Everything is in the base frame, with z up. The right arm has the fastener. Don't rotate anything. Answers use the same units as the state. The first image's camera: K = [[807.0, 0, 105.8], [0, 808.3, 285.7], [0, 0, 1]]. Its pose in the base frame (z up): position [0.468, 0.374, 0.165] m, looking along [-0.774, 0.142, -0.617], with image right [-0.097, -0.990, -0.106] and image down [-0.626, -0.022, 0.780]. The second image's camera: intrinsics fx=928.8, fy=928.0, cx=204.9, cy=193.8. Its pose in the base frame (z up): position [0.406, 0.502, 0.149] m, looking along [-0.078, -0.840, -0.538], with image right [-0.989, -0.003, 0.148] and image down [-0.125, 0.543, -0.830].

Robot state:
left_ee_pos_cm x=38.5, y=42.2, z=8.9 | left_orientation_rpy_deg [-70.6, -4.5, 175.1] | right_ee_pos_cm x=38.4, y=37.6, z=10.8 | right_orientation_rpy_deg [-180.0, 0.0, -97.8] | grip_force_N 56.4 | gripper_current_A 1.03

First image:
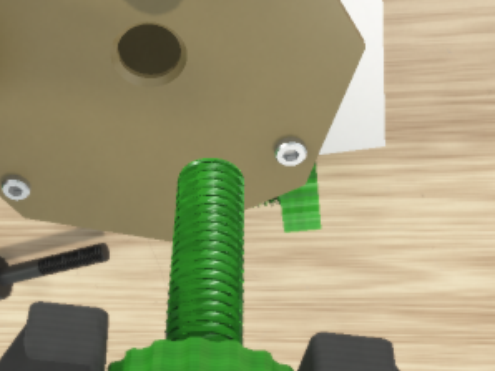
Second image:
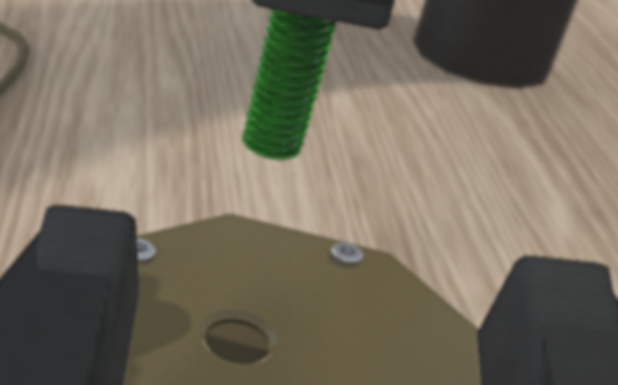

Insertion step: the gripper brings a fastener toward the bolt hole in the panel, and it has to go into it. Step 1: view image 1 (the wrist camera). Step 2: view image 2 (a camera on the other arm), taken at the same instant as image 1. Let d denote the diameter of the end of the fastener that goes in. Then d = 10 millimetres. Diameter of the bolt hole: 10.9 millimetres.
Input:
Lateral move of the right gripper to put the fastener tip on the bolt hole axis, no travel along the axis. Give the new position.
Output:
x=38.4, y=38.7, z=10.8
